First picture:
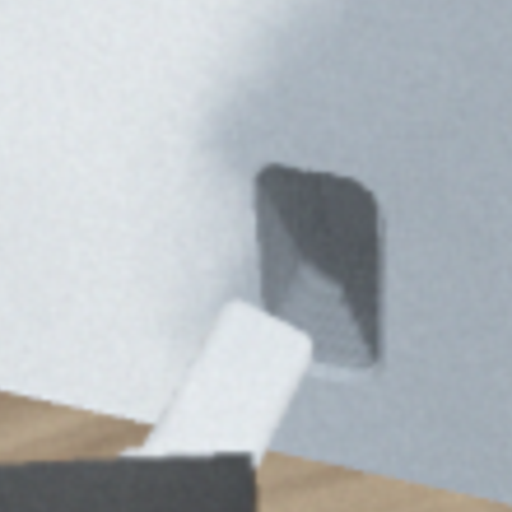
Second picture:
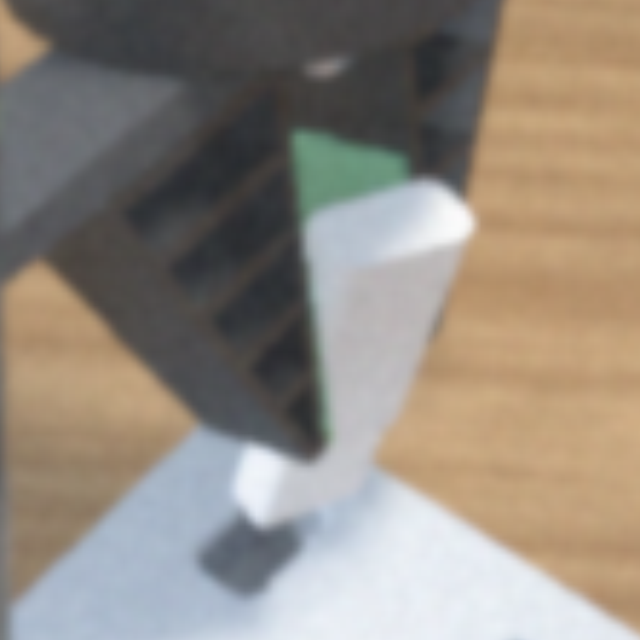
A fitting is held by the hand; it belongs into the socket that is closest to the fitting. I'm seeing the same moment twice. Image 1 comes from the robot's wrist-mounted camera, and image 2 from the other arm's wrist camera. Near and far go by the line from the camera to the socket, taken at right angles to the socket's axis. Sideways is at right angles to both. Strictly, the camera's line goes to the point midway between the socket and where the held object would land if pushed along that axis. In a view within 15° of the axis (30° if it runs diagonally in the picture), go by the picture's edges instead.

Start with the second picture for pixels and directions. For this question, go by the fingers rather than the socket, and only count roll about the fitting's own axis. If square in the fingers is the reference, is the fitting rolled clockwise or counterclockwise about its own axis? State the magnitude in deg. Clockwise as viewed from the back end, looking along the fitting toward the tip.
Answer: clockwise, 23°
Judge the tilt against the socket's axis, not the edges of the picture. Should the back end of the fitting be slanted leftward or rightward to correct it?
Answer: It should be slanted leftward.
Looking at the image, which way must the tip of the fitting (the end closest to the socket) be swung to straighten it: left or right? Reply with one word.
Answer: right
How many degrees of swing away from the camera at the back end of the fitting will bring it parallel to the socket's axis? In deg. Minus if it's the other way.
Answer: -1
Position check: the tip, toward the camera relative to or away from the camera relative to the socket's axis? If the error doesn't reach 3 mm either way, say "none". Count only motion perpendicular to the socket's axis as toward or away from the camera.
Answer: none
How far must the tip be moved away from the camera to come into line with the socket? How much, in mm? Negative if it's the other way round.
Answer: -0.6
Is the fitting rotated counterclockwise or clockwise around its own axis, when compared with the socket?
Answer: clockwise
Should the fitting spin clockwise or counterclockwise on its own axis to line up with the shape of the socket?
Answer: counterclockwise
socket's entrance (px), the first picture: [314, 279]
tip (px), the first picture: [240, 380]
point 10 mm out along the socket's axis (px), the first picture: [268, 371]
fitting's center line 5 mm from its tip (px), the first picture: [213, 431]
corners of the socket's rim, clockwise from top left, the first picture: [246, 166], [373, 189], [377, 382], [262, 358]
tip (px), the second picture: [297, 490]
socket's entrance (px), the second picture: [263, 536]
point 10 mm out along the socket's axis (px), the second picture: [276, 488]
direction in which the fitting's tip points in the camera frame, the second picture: [-0.20, 0.67, 0.71]
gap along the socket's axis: 10.0 mm
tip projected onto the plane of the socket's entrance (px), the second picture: [283, 537]
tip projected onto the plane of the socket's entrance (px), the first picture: [287, 289]
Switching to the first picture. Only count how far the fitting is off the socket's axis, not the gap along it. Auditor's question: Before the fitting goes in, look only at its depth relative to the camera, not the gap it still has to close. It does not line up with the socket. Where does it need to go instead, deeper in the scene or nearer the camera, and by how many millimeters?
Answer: Nearer the camera, 2.3 mm
